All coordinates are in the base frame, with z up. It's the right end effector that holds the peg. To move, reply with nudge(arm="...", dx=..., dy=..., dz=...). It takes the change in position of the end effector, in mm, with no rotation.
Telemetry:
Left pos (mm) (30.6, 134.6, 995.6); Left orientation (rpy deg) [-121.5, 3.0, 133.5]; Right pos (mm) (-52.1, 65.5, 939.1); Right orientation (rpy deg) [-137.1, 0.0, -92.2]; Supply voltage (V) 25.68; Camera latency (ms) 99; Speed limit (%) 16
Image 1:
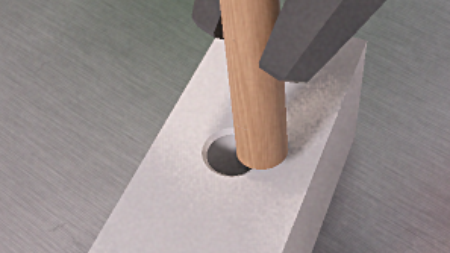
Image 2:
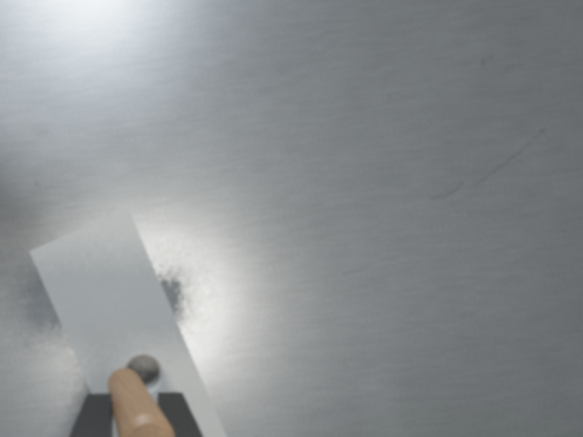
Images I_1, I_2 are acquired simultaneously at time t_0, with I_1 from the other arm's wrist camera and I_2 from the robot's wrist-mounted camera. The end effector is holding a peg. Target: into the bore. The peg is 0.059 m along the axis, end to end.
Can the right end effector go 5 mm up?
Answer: nudge(arm="right", dx=0.0, dy=0.0, dz=5.0)
